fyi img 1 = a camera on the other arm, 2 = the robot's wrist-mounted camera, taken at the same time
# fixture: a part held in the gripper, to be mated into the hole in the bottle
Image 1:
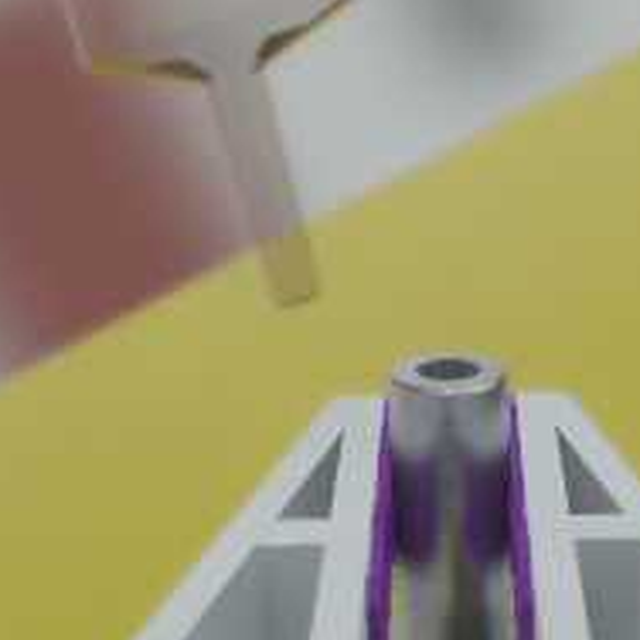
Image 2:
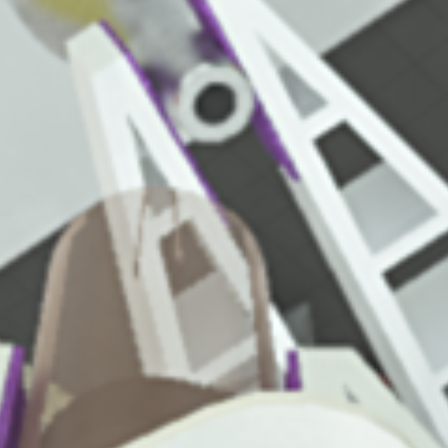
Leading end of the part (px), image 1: (299, 301)
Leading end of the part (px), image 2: (159, 200)
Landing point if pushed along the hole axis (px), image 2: (142, 177)
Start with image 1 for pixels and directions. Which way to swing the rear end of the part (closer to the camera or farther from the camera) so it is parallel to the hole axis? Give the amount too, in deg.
Closer, 10 deg
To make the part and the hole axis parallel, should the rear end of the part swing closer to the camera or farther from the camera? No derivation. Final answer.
Closer
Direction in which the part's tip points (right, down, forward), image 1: [0.27, 0.96, 0.10]
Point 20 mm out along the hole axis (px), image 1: (442, 106)
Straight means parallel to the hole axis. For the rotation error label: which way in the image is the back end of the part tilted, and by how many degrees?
Left, 14°
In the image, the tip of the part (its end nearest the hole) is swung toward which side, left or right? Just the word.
right
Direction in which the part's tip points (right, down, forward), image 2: [0.02, -0.41, 0.91]
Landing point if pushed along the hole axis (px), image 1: (303, 383)
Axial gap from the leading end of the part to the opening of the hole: 6.3 mm
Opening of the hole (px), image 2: (215, 103)
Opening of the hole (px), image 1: (448, 369)
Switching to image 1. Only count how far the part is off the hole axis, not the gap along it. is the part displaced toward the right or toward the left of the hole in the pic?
toward the left
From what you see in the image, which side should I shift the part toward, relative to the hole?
The right
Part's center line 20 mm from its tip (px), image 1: (220, 33)
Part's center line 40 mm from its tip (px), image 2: (154, 399)
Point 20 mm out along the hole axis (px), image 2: (282, 174)
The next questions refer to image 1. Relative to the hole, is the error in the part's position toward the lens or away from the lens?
Toward the lens
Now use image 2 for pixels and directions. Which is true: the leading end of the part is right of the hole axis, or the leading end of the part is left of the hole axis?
Left
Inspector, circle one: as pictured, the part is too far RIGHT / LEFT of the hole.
Left
